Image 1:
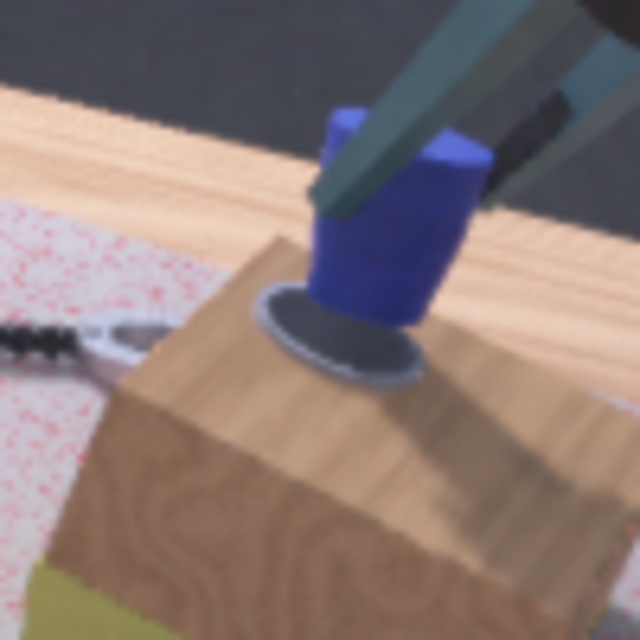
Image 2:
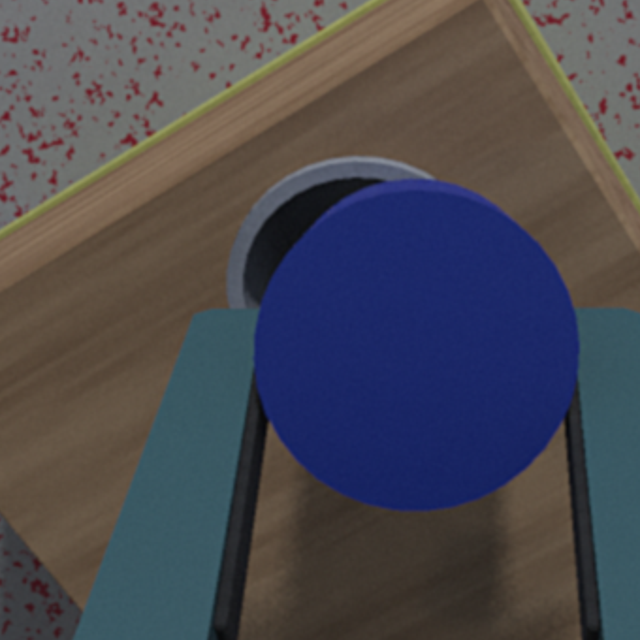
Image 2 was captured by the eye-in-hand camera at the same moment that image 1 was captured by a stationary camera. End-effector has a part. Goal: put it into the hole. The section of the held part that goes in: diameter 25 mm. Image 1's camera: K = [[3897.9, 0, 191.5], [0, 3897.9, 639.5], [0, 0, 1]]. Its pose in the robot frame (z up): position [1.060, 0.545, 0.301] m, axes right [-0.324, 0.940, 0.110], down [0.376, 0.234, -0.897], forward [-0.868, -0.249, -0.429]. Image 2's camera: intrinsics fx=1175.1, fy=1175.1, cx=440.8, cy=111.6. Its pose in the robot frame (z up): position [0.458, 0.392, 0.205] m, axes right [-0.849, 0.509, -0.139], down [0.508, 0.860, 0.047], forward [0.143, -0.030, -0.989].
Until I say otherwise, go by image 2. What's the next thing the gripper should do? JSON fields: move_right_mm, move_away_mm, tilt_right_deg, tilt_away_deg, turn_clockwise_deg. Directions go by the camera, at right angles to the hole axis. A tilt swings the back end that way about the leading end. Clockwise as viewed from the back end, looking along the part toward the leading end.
{"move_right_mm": -5.5, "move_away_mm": 3.0, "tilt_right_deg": -1, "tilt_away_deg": 12, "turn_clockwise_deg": 0}
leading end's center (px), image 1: [365, 305]
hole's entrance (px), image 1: [341, 330]
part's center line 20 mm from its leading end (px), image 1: [398, 187]
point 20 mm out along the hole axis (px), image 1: [388, 223]
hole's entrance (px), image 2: [360, 288]
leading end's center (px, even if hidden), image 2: [413, 280]
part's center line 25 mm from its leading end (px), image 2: [416, 340]
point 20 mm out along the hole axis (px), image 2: [346, 379]
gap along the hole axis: 3.1 mm
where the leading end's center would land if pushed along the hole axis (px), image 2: [414, 268]
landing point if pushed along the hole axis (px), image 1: [358, 321]
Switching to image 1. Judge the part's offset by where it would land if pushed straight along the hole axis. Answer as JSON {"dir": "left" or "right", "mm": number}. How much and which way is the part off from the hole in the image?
{"dir": "right", "mm": 1.9}
